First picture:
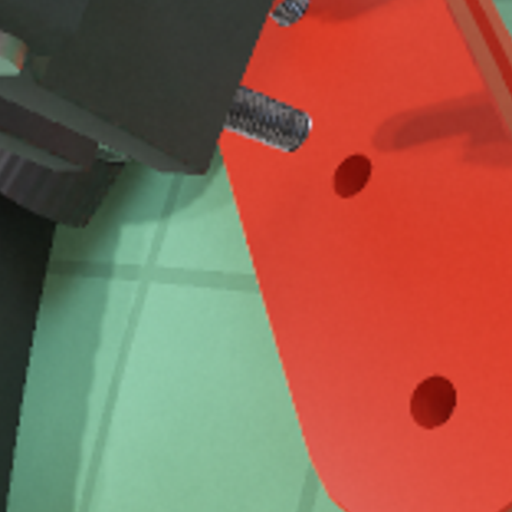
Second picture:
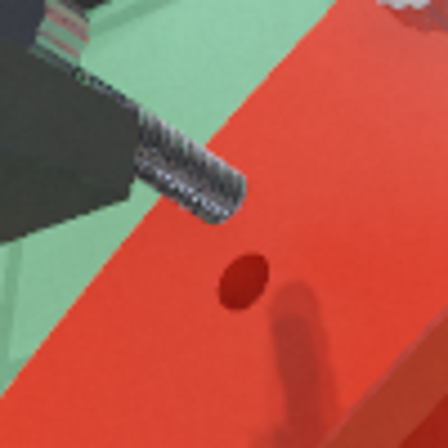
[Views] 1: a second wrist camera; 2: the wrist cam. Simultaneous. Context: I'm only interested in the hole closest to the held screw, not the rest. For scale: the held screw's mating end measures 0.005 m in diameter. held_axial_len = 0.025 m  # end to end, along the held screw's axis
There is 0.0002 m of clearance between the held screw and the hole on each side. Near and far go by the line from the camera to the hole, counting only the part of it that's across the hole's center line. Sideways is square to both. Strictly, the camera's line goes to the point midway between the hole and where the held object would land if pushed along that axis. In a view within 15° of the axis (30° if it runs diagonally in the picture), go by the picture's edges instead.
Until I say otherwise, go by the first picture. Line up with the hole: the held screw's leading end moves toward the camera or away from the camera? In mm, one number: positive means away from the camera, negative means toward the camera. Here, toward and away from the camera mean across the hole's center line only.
-5.0
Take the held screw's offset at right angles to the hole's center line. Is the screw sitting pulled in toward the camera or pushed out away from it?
Pushed out away from the camera, 5.0 mm.
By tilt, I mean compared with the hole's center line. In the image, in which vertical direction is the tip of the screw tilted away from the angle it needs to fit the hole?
Up
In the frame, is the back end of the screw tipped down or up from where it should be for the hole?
down
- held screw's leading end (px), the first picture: (296, 132)
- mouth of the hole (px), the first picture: (351, 175)
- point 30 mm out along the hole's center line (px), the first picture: (157, 59)
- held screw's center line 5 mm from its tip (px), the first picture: (262, 118)
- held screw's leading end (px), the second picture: (227, 200)
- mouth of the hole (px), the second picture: (243, 281)
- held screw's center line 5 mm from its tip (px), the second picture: (183, 171)
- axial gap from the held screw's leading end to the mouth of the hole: 6.1 mm
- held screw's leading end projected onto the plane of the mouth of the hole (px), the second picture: (272, 229)
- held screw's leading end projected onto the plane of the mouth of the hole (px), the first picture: (330, 153)
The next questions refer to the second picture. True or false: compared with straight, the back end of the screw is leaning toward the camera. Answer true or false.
false
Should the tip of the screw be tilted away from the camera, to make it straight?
Yes
